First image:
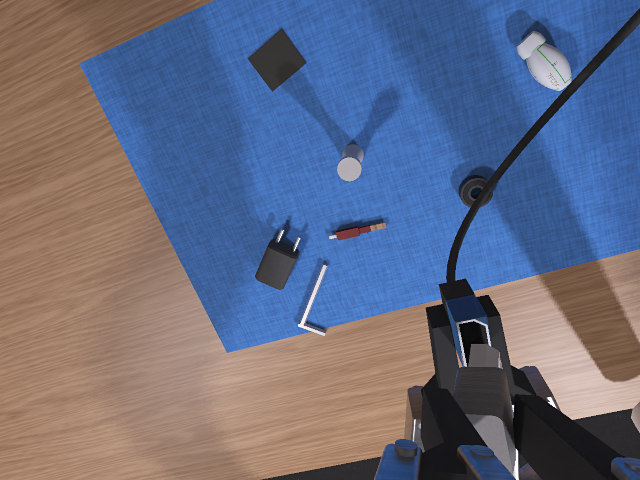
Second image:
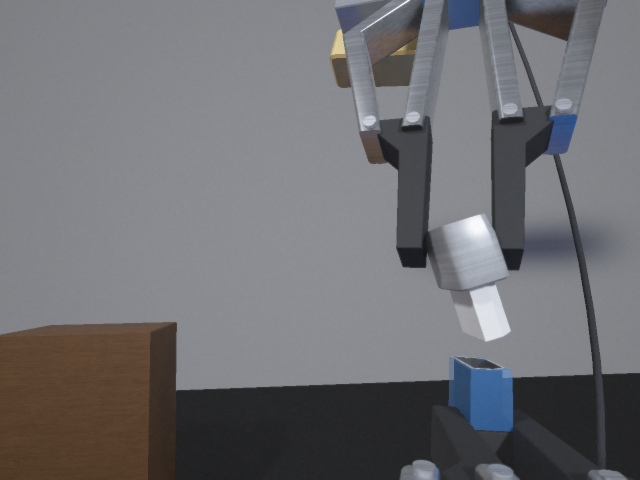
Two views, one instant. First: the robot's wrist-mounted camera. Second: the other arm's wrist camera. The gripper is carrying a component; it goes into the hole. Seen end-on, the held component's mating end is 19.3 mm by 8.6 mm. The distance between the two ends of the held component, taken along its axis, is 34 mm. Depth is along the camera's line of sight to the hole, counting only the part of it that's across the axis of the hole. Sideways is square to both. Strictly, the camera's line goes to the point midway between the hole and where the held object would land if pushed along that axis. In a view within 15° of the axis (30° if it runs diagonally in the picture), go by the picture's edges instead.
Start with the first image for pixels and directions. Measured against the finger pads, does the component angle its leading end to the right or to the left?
right
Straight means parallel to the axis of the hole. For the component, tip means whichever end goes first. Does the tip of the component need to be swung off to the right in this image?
No.
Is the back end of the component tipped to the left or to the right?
left
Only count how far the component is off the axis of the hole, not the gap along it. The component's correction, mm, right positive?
-0.9 mm
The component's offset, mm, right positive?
0.9 mm
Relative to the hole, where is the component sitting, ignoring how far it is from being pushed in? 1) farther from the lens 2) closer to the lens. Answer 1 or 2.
1
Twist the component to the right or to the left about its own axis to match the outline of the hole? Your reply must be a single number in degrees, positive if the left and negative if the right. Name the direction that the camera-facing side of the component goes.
-1
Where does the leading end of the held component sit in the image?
(488, 366)
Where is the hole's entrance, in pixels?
(475, 344)
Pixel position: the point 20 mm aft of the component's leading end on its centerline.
(485, 409)
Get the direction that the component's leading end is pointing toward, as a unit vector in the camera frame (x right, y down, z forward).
[0.37, -0.43, 0.82]
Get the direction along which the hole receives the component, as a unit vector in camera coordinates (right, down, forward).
[0.07, -0.34, 0.94]
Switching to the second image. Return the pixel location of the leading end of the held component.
(487, 333)
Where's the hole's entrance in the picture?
(478, 362)
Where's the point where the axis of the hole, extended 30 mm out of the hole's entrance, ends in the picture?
(478, 263)
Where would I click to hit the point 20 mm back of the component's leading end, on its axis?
(466, 268)
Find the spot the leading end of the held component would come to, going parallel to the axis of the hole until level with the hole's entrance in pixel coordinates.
(487, 364)
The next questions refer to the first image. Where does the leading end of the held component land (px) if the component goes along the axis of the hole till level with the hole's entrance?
(481, 350)
